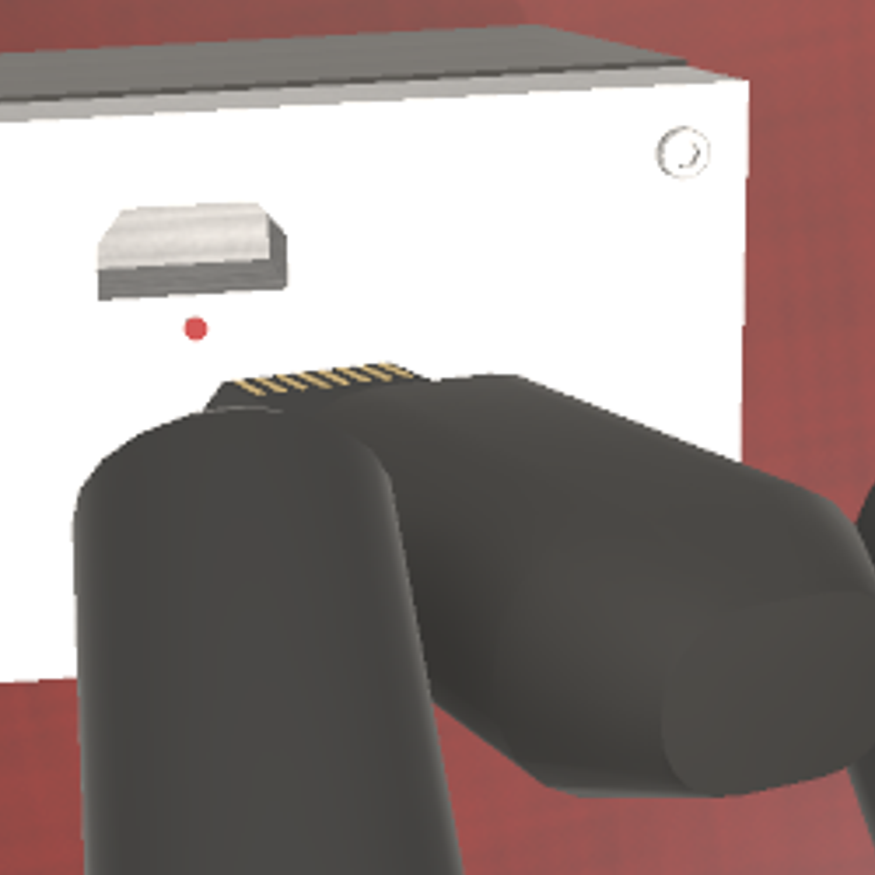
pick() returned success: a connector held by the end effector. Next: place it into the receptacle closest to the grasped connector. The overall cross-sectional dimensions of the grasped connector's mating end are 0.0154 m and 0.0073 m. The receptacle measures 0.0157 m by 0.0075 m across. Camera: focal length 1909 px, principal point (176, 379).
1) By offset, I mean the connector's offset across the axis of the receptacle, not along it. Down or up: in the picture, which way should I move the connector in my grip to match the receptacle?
up
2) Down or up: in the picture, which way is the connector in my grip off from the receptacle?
down
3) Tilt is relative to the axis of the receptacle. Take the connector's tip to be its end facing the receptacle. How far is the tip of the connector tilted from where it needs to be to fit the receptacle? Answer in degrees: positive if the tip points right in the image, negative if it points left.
-18°
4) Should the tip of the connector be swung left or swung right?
It should be swung right.
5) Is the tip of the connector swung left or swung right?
It's swung left.
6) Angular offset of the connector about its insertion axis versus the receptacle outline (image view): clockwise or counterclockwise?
clockwise
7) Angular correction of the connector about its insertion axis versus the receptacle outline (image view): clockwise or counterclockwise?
counterclockwise
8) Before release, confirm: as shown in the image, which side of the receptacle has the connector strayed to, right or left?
Right
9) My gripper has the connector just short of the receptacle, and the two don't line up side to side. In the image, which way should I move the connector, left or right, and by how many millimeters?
Left, 3 mm
